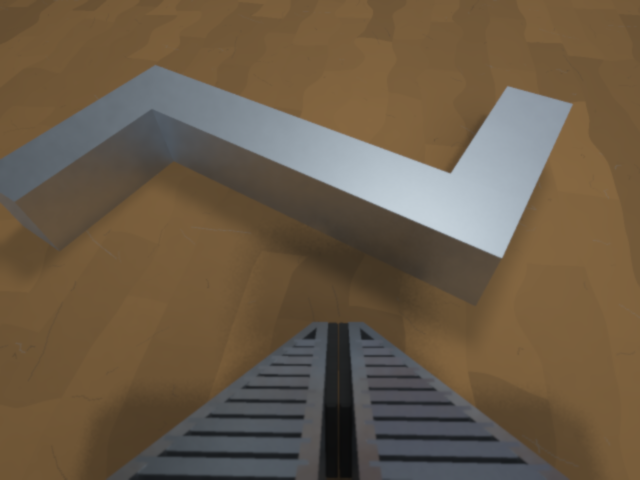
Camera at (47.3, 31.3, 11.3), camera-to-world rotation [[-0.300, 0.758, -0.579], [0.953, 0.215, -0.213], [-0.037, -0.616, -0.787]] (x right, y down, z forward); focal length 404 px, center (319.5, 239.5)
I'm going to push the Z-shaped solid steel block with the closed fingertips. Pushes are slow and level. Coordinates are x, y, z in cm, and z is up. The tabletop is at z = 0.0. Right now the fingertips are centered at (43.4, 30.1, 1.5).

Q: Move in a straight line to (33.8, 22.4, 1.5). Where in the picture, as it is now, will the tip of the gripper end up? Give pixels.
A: (225, 97)

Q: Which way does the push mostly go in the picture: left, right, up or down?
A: up

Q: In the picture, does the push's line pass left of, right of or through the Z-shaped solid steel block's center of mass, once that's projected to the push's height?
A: Left of it

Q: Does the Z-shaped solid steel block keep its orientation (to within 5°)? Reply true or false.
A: false

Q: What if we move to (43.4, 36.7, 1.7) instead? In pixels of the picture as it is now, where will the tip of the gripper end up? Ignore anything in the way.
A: (628, 431)

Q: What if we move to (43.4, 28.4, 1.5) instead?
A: (275, 333)

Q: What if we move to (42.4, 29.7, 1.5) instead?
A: (333, 313)
